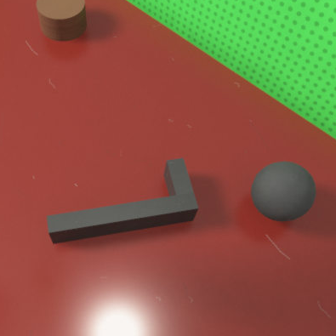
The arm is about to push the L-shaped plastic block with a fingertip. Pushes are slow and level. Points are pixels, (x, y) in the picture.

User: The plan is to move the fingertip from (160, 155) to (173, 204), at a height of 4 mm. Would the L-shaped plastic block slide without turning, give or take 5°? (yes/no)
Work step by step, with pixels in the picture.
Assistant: In the picture, it goes mostly down.
The center of mass is at (135, 210).
The push's line passes right of the center of mass.
Pushing down, right of the center of mass, turns it clockwise.
Answer: no
